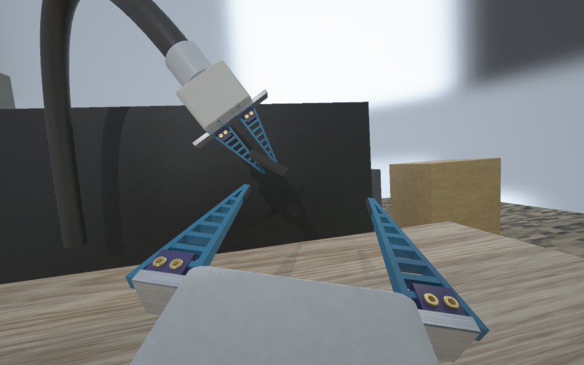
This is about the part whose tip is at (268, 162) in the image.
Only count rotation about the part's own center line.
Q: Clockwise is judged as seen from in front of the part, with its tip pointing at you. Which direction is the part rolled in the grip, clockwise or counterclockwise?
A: Counterclockwise
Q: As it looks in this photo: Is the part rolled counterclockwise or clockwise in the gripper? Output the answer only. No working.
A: Counterclockwise
